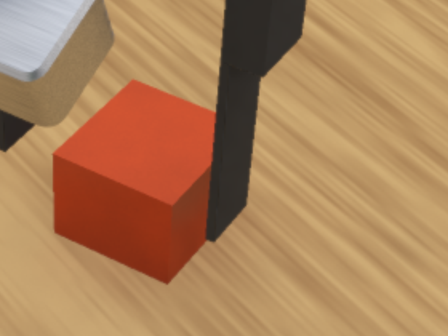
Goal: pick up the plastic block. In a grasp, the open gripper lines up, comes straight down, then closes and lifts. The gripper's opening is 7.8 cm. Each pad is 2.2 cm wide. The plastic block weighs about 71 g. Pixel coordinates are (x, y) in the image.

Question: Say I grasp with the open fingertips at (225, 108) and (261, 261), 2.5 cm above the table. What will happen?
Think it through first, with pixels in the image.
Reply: Way in: clear.
The fingers overlap it by 1.0 cm from their tips.
They meet a corner or a slope.
That's too steep for friction to hold.
Answer: It slips out as the fingers close.
